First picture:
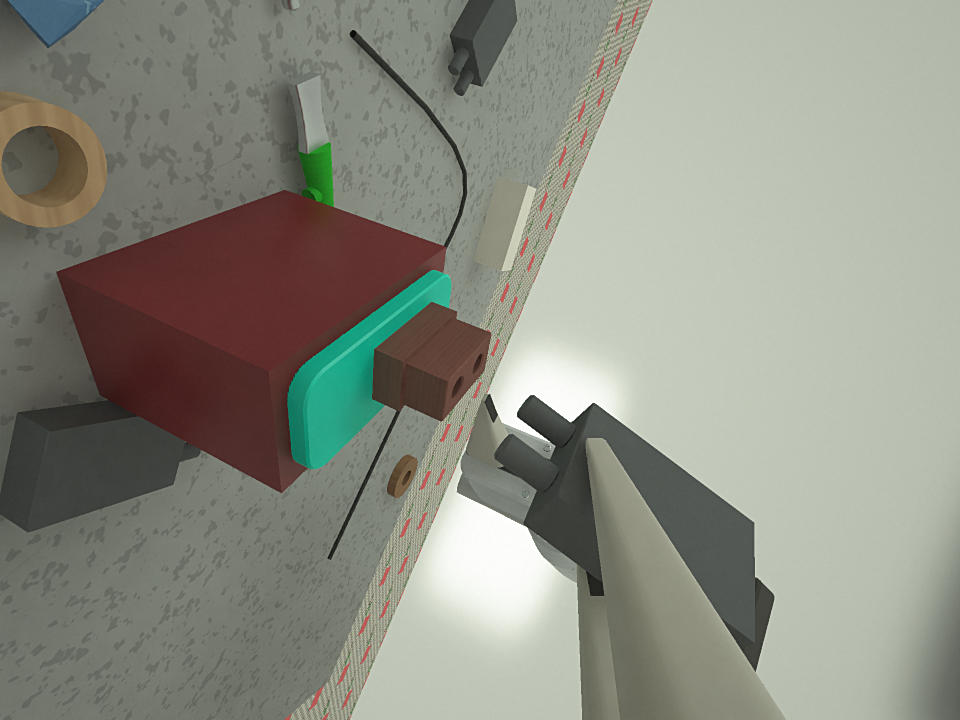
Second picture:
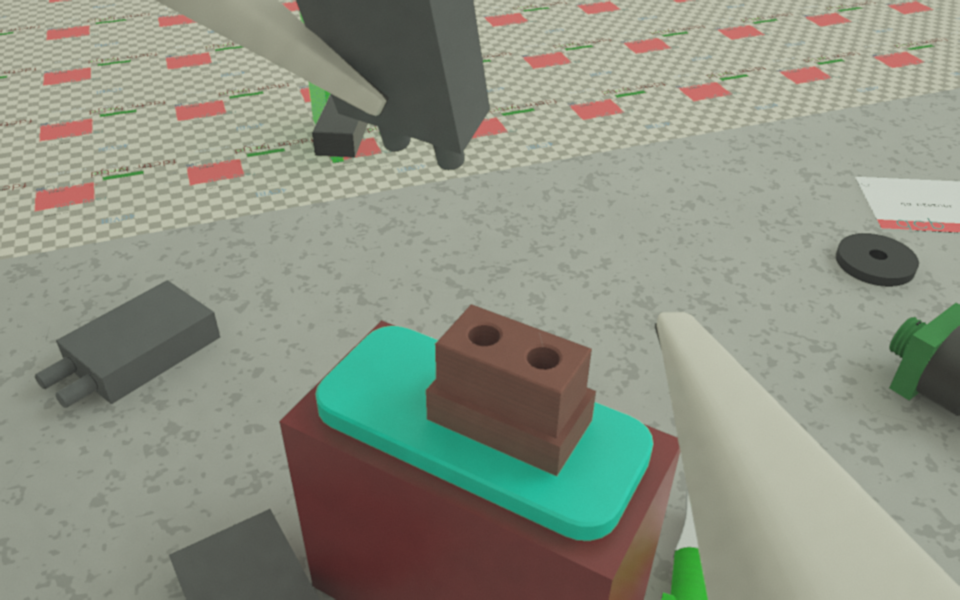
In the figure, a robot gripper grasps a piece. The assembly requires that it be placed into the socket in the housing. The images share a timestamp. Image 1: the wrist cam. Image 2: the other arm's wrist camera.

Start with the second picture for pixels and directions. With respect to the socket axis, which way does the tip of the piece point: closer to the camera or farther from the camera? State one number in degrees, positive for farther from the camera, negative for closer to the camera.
20.7

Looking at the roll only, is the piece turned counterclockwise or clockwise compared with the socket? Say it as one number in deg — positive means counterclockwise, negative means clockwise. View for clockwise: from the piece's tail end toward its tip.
1.0

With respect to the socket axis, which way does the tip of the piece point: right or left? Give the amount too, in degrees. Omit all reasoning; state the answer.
right, 7.5°

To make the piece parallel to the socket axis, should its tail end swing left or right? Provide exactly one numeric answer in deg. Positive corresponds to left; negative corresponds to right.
-7.5

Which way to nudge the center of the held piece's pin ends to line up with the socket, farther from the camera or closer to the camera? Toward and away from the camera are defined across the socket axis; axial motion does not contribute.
closer

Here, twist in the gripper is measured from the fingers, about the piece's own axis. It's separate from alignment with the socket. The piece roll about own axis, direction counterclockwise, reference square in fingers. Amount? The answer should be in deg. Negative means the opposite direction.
1.4
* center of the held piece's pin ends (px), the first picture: (513, 423)
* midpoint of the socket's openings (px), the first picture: (468, 375)
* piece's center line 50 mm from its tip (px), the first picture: (666, 538)
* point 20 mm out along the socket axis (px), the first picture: (518, 397)
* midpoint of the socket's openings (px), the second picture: (513, 345)
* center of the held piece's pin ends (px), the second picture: (423, 151)
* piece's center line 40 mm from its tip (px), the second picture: (393, 37)
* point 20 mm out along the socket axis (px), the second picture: (516, 282)
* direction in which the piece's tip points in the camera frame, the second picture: [0.12, 0.49, 0.86]
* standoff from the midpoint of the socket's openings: 30 mm
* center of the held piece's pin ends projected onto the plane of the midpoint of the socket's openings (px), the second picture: (427, 243)
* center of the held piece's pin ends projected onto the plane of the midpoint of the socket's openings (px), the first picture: (413, 380)

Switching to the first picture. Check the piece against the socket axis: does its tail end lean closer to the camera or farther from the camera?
farther

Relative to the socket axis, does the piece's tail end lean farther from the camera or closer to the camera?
farther
